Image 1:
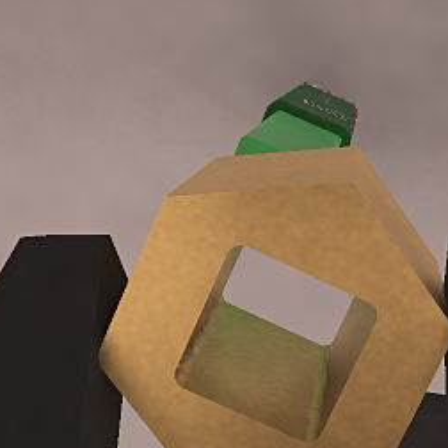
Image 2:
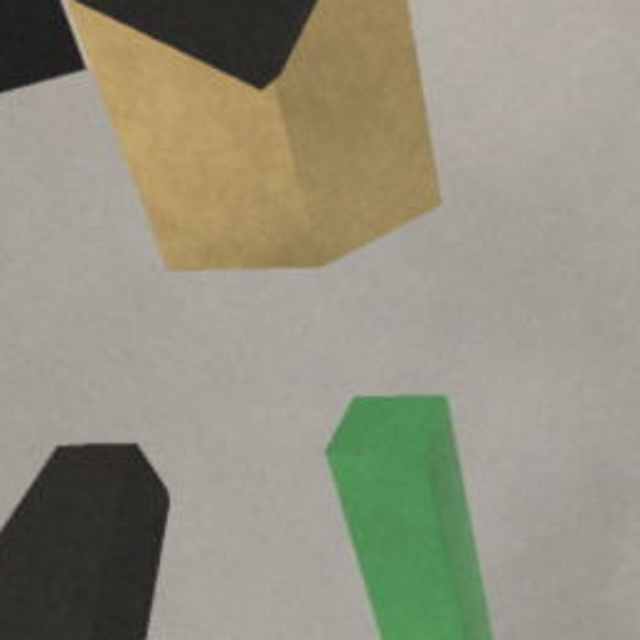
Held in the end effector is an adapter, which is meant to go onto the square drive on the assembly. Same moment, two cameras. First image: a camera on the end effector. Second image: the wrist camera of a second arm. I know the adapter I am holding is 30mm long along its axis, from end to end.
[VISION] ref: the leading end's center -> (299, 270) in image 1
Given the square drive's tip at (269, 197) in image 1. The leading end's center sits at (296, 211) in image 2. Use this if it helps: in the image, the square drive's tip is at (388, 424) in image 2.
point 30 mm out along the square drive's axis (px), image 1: (243, 236)
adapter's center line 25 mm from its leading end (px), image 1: (280, 330)
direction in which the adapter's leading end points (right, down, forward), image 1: [0.00, -0.26, 0.97]
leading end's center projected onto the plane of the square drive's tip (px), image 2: (363, 458)
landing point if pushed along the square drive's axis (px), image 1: (314, 225)
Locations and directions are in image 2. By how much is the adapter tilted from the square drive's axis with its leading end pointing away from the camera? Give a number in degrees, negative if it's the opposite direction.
0
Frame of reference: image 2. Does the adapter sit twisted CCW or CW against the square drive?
It sits twisted 2° CW.
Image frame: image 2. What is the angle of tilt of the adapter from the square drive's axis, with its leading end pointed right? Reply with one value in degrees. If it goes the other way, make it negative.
0
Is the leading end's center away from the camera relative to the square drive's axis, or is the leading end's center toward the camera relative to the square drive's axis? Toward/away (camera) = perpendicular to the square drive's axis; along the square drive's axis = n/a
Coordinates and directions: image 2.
toward
